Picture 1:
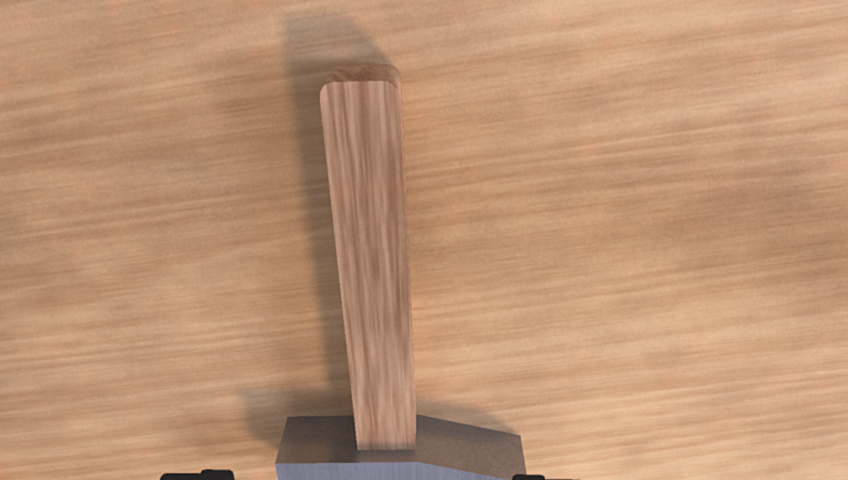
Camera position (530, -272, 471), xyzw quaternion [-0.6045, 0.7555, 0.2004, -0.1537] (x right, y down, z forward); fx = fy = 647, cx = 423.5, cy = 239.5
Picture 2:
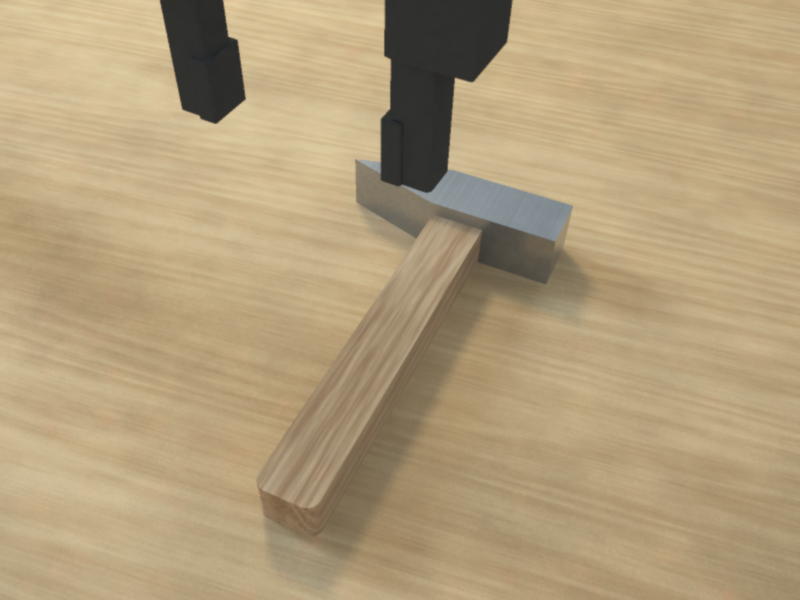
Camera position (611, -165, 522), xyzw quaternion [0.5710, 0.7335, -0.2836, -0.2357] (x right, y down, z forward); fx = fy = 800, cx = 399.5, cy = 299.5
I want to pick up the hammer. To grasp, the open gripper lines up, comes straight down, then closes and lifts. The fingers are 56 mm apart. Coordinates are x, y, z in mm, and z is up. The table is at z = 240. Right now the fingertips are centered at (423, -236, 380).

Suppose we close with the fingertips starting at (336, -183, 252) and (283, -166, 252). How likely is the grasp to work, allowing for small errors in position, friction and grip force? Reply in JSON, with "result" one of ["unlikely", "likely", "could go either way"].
{"result": "likely"}
